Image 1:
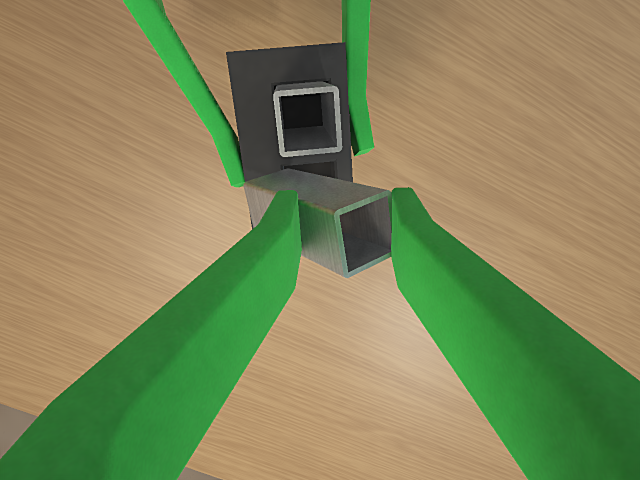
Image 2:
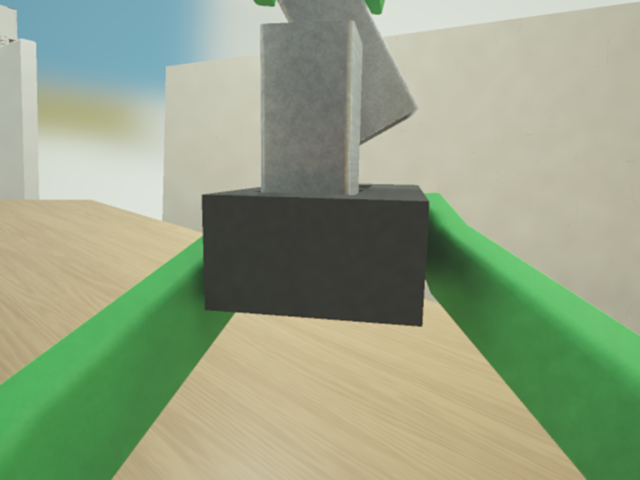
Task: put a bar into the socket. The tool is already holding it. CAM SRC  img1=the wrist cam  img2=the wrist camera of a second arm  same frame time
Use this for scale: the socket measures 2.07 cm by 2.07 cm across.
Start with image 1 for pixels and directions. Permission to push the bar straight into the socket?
No. Swing the bar's rear end 30° to the left and 4° toward the bottom of the picture, pivoting on its tip. Twist it 5° clockwise, as seen from its rear end. Shift the bar 15 mm to the right. Then push it straight in.
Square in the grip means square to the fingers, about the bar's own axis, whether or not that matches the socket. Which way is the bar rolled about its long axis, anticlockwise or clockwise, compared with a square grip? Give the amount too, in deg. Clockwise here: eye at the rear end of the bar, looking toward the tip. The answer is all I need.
9° anticlockwise
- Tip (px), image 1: [272, 200]
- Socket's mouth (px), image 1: [311, 189]
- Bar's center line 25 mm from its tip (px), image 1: [309, 213]
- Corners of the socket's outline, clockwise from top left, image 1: [282, 166], [334, 161], [337, 210], [288, 215]
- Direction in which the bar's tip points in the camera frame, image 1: [-0.57, -0.24, 0.79]
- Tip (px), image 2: [384, 129]
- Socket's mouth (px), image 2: [333, 185]
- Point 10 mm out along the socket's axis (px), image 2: [333, 152]
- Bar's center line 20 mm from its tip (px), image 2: [352, 66]
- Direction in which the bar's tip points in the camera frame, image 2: [0.48, 0.87, 0.09]
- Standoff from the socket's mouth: 17 mm
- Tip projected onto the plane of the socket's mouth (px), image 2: [382, 187]
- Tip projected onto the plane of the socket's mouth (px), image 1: [273, 189]
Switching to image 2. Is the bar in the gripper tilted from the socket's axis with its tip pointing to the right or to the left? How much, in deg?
30° right
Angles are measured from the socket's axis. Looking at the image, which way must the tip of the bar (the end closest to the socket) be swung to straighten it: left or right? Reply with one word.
left
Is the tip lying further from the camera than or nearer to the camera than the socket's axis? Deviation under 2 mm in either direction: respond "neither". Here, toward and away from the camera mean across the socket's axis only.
Nearer
